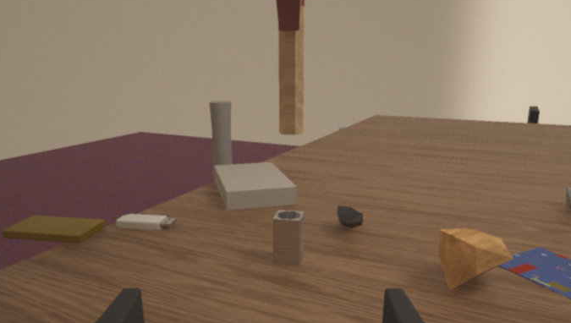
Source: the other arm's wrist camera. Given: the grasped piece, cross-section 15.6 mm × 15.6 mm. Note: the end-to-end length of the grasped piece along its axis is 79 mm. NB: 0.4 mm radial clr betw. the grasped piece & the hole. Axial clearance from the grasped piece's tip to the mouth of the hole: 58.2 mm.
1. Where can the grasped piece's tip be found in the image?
(291, 133)
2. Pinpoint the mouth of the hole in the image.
(288, 215)
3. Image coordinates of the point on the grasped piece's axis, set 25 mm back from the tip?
(291, 94)
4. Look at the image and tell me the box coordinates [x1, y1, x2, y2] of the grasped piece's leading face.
[279, 131, 303, 134]
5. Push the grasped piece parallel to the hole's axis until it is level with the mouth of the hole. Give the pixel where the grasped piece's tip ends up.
(291, 215)
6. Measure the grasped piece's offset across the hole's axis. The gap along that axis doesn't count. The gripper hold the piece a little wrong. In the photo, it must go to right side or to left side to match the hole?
Left side
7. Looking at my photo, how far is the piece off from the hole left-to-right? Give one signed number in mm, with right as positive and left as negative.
+1.9 mm
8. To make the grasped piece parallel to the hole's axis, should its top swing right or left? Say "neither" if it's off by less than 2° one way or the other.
neither
